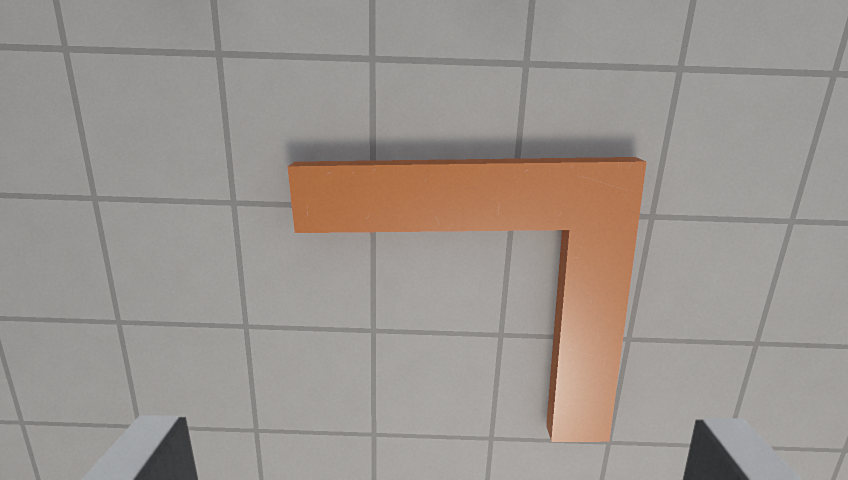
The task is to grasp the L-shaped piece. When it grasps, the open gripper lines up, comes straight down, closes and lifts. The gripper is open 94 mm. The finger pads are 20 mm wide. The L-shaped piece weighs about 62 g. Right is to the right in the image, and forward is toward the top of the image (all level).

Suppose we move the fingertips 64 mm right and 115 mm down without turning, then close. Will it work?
Yes.

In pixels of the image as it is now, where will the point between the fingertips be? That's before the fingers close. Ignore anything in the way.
(590, 251)

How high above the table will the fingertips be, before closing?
7 mm

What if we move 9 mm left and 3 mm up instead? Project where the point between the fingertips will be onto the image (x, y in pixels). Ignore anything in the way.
(391, 471)

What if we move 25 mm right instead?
(570, 461)
